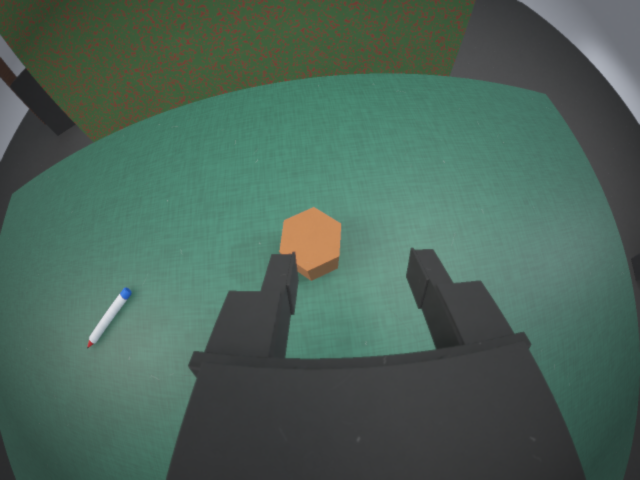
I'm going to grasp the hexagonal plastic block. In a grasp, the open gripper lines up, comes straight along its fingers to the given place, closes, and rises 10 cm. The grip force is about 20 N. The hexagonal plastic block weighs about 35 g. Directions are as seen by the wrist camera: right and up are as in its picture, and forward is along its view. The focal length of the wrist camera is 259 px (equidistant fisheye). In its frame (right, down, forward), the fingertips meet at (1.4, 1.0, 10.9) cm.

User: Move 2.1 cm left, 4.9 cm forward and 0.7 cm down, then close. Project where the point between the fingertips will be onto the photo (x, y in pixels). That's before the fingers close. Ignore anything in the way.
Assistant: (308, 267)

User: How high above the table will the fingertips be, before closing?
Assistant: 3.0 cm

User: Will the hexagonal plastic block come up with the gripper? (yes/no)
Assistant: no

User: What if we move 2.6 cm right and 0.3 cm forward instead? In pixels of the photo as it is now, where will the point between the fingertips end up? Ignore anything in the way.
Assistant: (408, 264)

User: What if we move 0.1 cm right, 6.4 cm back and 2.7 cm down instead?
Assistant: (392, 417)

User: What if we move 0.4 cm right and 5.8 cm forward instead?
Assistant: (348, 256)

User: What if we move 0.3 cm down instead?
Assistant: (353, 272)

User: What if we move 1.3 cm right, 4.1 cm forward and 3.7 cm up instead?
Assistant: (365, 195)

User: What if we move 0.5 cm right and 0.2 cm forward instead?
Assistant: (365, 264)

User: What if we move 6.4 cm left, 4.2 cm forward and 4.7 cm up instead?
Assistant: (238, 181)

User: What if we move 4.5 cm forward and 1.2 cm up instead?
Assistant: (343, 237)
